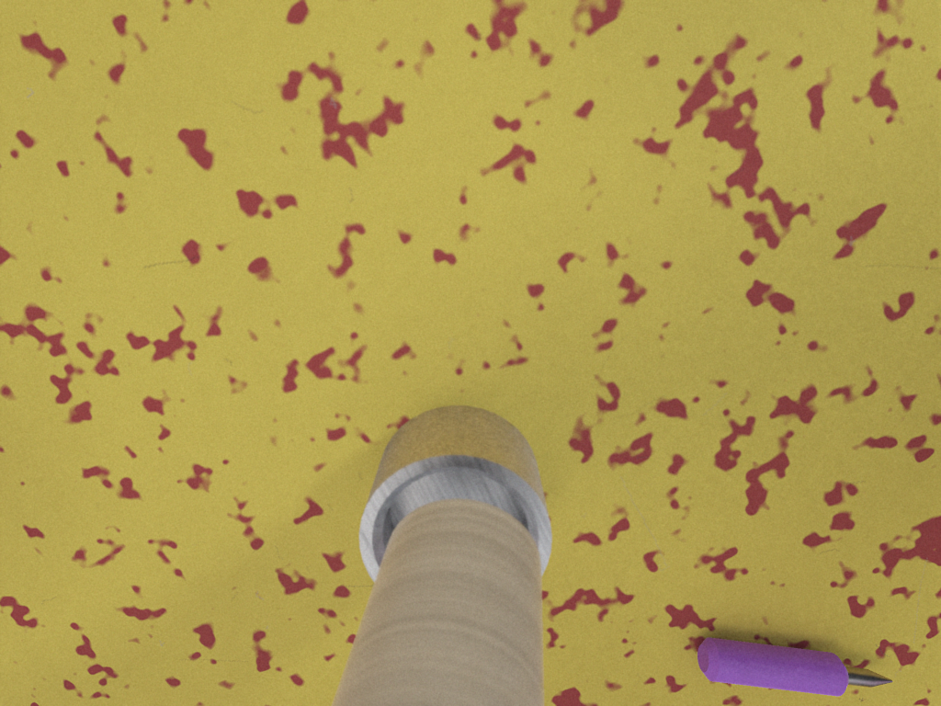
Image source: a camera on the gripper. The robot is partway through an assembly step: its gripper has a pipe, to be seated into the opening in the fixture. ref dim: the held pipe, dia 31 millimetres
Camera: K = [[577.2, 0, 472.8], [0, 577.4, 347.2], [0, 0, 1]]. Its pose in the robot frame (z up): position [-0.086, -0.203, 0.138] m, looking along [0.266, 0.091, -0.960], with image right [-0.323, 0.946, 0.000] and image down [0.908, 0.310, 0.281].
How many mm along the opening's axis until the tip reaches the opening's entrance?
12 mm

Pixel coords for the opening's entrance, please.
(455, 542)

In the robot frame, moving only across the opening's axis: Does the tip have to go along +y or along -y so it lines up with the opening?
-y

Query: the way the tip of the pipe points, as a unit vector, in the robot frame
[-0.10, 0.07, -0.99]

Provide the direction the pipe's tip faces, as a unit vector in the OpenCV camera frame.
[0.10, -0.35, 0.93]

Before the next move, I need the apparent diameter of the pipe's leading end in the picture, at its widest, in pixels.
155 px

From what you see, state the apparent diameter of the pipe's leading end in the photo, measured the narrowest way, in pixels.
123 px

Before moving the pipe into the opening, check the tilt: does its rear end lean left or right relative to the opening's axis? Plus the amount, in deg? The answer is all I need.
left, 5 deg

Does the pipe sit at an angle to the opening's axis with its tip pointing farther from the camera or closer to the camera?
closer

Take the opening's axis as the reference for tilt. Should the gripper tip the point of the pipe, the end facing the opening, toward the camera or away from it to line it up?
Away from it

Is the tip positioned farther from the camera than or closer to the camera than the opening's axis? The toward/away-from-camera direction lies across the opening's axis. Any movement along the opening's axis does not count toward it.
closer

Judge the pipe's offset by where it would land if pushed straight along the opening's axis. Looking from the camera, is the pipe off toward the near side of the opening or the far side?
Near side

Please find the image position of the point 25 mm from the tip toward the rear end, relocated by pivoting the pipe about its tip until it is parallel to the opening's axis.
(460, 665)

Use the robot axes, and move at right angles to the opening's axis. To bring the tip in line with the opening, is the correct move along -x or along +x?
+x

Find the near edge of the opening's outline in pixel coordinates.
(457, 475)

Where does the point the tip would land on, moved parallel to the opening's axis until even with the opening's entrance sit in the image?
(464, 530)

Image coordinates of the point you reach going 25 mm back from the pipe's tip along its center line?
(445, 674)

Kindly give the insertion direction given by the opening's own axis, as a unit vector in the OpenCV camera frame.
[0.00, -0.28, 0.96]

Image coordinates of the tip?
(463, 564)
